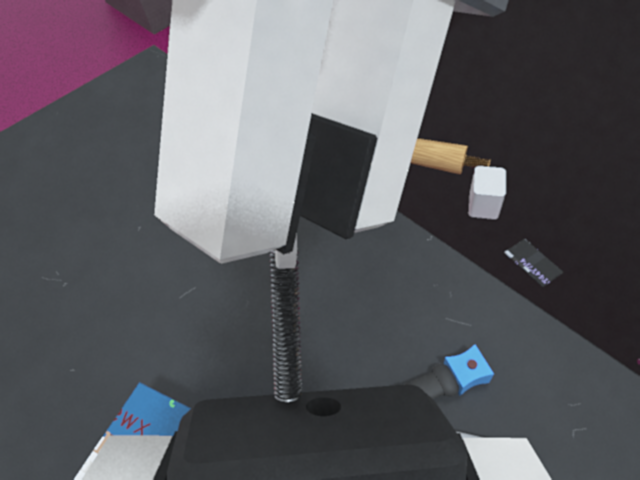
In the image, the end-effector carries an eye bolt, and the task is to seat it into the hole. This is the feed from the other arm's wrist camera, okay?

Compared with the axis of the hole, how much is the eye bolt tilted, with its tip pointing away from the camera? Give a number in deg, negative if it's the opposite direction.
-0.8
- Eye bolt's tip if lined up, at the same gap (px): x=323, y=396
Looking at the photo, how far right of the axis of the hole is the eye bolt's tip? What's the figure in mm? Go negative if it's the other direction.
-5
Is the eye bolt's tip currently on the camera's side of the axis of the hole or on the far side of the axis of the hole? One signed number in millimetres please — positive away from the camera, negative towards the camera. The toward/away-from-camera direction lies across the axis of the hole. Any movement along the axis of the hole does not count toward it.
0
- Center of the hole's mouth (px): x=323, y=406
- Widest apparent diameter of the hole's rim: 35 px
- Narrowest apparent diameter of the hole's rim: 19 px
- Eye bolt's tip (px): x=288, y=395
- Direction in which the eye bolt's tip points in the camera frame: [0.01, 0.98, 0.19]
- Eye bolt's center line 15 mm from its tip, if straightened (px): x=285, y=295
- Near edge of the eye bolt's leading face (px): x=287, y=402
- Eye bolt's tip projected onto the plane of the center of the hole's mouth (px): x=288, y=405
